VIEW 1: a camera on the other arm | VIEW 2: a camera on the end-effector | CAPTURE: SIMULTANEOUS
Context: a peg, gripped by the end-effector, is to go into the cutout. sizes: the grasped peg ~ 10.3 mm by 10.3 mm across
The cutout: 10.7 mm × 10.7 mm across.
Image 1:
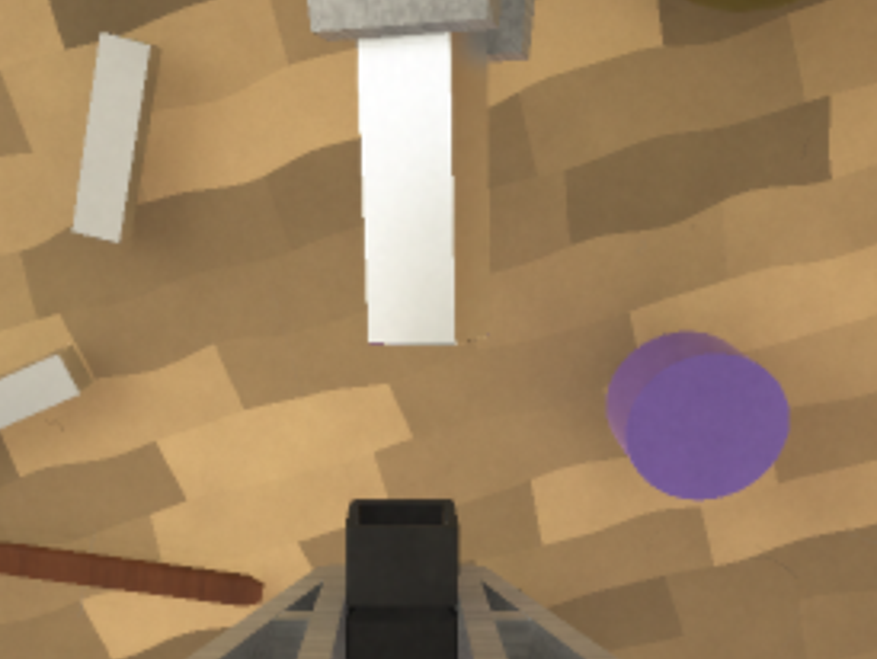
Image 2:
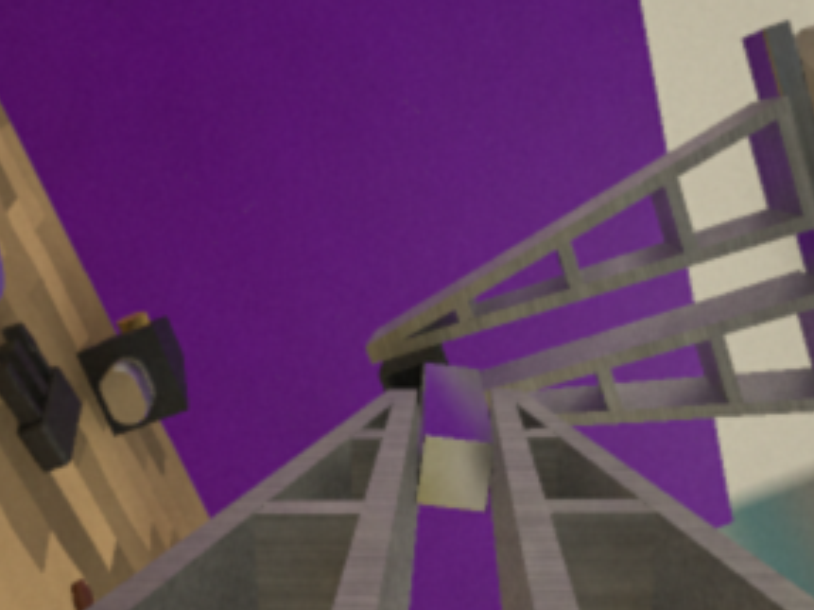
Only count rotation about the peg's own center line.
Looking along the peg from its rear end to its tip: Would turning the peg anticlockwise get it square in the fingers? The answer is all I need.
yes
